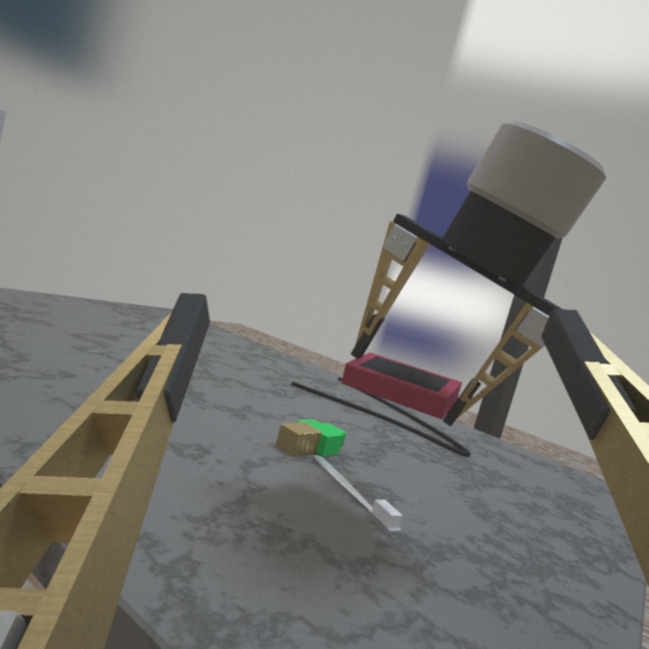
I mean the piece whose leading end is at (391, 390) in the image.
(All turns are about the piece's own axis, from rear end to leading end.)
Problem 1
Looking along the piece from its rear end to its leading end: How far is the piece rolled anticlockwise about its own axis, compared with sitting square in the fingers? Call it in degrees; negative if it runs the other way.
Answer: -18
